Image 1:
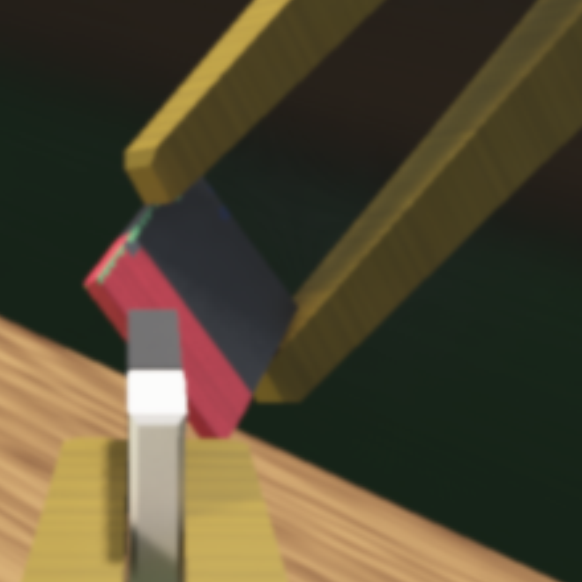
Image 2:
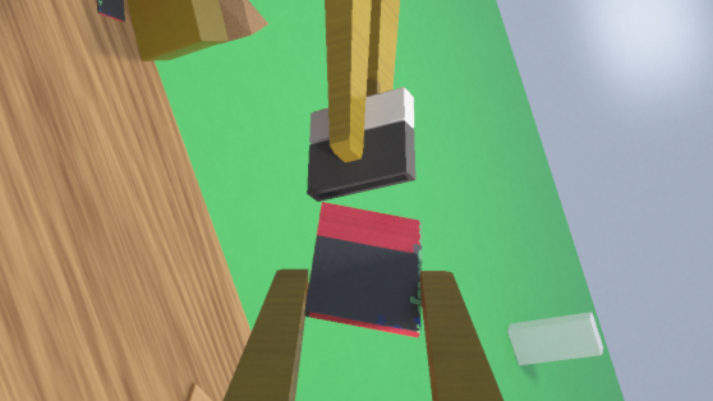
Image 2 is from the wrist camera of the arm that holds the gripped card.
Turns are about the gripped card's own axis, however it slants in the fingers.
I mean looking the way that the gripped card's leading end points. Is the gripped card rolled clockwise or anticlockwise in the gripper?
clockwise
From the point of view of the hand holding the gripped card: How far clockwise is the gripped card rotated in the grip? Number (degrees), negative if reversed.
10
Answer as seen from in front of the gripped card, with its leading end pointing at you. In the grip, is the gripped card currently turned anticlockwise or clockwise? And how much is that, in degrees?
anticlockwise, 10°
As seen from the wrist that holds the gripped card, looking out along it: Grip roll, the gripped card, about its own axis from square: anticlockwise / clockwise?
clockwise
